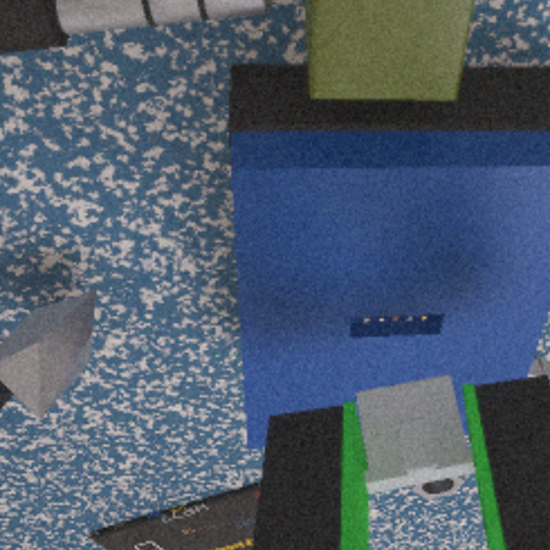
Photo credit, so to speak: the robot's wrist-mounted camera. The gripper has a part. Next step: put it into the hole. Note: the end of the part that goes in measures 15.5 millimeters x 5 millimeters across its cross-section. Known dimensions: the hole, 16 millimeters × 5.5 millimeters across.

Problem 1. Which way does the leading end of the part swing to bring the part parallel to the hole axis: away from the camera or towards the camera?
away
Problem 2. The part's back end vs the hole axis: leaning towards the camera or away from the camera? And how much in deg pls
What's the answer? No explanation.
away, 11 deg
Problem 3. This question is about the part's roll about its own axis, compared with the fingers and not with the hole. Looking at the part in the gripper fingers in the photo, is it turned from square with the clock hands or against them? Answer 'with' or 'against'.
with
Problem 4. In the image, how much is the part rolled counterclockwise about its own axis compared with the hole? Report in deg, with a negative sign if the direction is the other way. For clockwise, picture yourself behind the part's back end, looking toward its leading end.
8
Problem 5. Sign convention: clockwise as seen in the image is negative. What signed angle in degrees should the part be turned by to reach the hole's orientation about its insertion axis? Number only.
-8
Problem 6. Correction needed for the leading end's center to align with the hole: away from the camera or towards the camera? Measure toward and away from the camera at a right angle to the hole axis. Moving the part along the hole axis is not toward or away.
towards
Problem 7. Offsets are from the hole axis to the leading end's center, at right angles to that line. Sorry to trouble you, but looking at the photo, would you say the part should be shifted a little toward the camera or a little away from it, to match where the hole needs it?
toward
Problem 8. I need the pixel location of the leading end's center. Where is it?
[403, 388]
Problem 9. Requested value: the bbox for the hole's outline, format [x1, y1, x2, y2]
[349, 314, 444, 337]
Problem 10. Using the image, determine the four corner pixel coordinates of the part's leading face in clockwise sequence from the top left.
[355, 391], [449, 373], [448, 385], [357, 403]
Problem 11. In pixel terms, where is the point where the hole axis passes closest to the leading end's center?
[405, 380]
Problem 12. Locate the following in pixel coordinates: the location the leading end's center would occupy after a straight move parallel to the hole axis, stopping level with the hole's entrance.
[395, 333]
